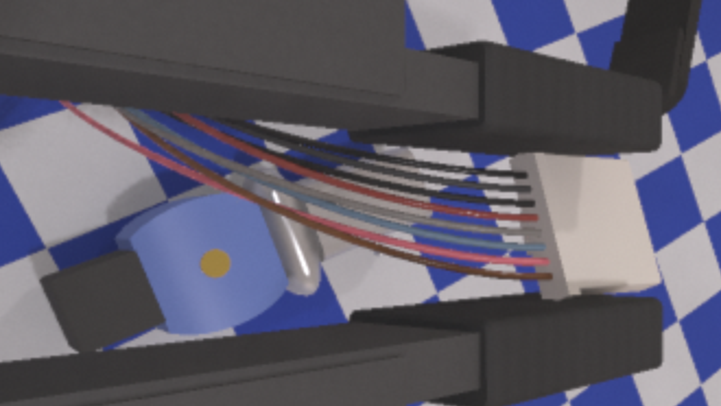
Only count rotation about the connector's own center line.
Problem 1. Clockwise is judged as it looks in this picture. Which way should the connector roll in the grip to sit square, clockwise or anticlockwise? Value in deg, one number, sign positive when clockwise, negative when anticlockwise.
19
